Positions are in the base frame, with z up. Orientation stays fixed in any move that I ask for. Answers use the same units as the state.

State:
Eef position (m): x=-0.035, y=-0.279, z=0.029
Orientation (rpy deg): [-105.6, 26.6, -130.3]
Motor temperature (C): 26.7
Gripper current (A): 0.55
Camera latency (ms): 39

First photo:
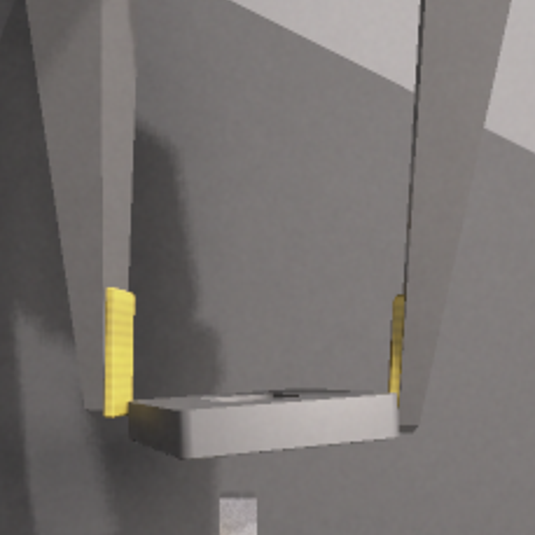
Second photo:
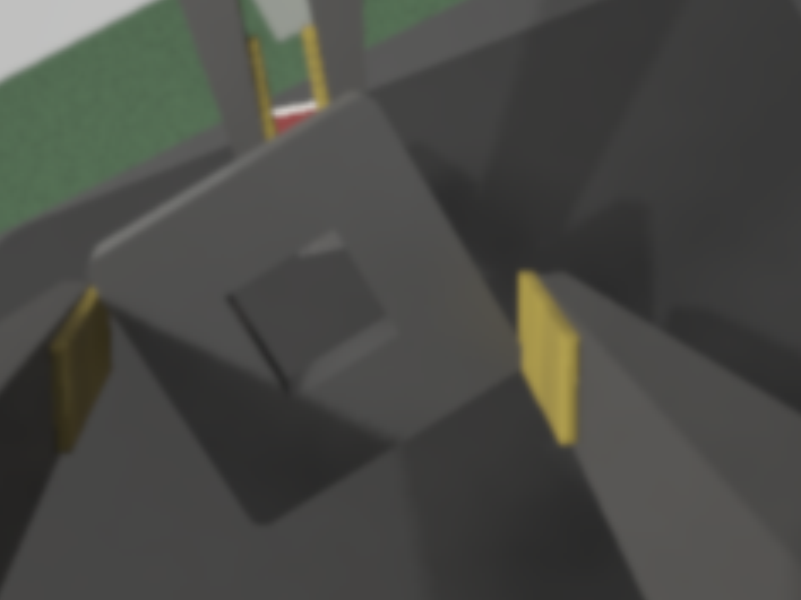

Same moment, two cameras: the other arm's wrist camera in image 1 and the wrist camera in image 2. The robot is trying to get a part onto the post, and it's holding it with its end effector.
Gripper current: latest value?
0.55 A
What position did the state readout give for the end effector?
x=-0.035, y=-0.279, z=0.029
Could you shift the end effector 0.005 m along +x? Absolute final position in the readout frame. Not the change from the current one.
x=-0.030, y=-0.279, z=0.029
